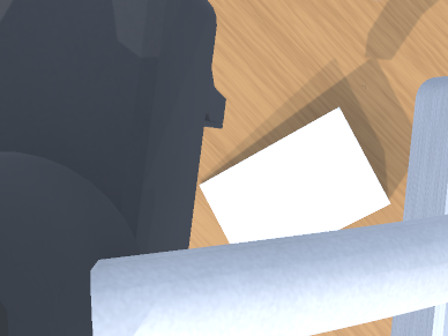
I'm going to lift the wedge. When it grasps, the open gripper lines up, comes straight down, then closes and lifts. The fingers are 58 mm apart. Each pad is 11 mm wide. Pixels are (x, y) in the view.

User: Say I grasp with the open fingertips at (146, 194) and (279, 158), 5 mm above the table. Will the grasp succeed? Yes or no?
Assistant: No
